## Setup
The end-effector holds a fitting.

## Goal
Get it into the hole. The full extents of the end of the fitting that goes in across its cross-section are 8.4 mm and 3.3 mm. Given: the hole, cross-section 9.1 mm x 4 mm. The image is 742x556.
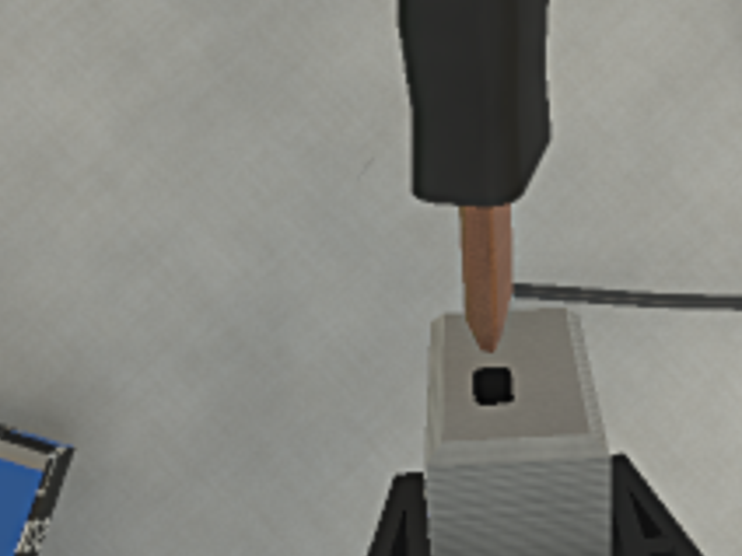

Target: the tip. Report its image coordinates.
(491, 342)
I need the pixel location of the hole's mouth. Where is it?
(492, 385)
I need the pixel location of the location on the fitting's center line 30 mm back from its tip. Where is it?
(478, 43)
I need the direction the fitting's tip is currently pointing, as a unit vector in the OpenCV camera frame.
[0.01, 0.83, 0.56]
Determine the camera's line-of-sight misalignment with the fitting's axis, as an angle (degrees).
59°
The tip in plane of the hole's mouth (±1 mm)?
No
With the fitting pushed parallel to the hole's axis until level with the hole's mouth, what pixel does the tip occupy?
(493, 385)
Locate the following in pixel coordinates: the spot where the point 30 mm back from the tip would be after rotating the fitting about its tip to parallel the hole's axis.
(475, 31)
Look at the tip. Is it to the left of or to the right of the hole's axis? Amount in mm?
0 mm
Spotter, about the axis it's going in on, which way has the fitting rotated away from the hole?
Clockwise
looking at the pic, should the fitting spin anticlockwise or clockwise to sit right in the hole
anticlockwise
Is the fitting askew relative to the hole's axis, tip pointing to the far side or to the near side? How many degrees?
Far side, 8°
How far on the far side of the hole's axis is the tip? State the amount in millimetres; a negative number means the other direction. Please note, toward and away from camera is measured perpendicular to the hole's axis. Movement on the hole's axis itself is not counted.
0
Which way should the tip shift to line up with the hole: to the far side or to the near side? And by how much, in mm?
0 mm
